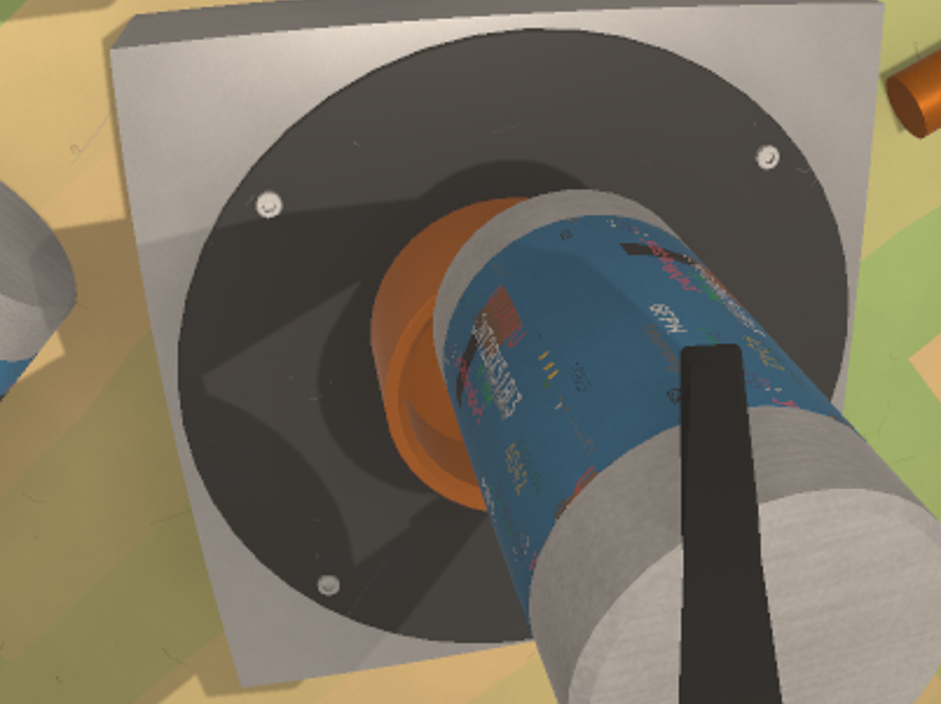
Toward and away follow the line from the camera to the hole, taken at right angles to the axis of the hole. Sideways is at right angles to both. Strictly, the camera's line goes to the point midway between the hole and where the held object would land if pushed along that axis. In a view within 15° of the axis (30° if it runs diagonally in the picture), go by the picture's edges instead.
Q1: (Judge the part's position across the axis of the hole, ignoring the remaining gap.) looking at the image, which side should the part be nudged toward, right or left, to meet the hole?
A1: left

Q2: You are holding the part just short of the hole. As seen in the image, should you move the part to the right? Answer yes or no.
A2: No

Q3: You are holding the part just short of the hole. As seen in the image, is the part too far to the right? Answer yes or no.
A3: Yes

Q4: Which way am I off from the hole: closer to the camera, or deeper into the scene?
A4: Closer to the camera.

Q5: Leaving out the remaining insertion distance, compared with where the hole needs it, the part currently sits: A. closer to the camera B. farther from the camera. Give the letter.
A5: A
